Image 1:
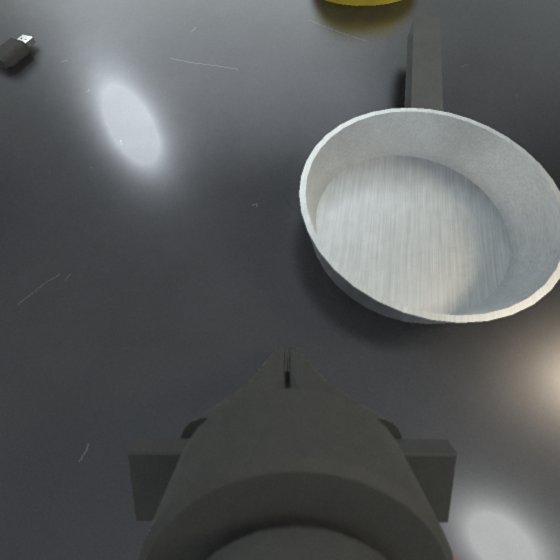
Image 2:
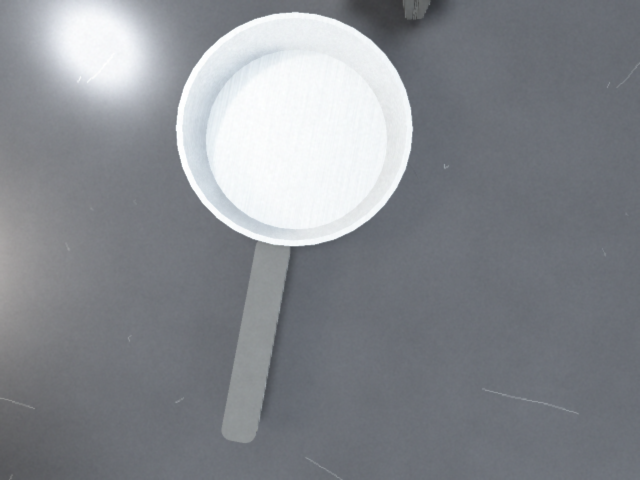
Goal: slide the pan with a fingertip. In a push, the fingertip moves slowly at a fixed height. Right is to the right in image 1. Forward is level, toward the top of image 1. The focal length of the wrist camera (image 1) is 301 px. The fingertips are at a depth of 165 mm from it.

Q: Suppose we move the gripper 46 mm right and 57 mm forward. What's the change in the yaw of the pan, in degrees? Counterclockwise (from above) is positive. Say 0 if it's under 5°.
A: 0
